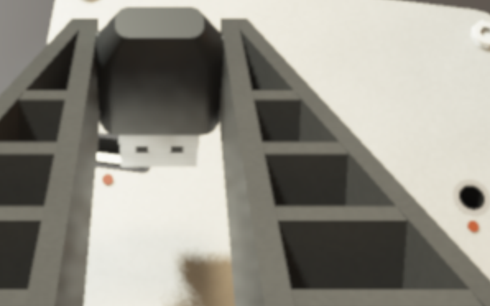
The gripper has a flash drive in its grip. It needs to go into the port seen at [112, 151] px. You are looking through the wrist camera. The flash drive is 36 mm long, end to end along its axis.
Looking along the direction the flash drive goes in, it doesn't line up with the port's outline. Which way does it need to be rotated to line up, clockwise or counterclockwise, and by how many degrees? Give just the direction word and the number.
clockwise 7

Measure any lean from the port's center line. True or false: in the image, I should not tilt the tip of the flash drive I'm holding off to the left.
False

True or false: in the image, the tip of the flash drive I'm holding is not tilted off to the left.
True

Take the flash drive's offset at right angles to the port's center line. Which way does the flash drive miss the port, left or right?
right

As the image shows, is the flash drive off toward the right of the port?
Yes

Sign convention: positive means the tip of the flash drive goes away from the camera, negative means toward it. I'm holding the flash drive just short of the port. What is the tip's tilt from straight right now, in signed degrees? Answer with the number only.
-5

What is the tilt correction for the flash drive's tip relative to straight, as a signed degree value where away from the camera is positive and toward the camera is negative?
+5°

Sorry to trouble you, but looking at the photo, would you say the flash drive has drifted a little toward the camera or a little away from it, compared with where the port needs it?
toward
